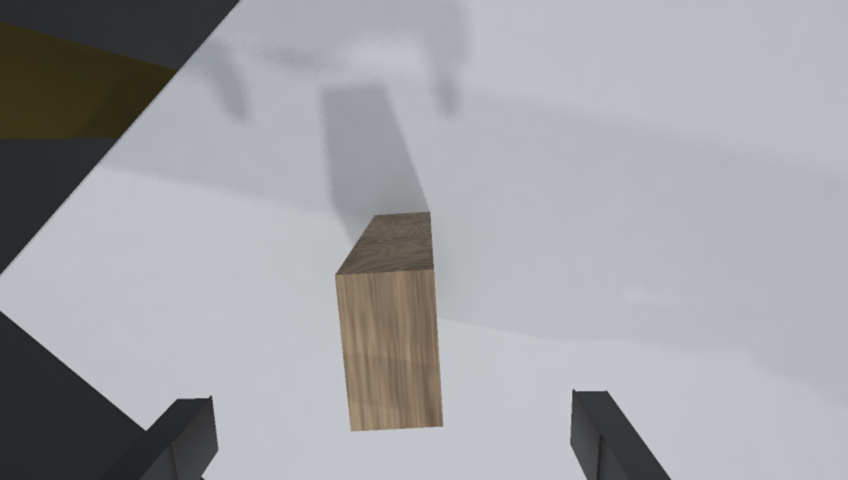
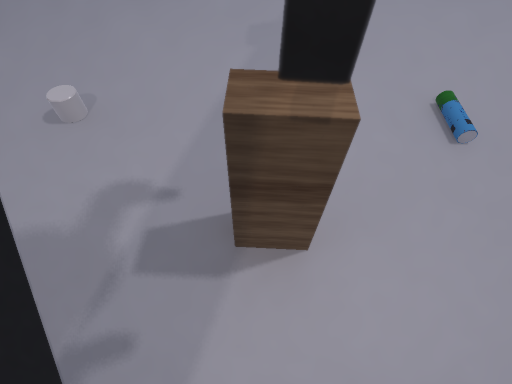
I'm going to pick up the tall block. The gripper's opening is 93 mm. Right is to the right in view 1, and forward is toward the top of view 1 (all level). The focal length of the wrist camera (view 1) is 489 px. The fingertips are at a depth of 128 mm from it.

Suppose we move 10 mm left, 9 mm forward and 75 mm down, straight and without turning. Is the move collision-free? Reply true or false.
true
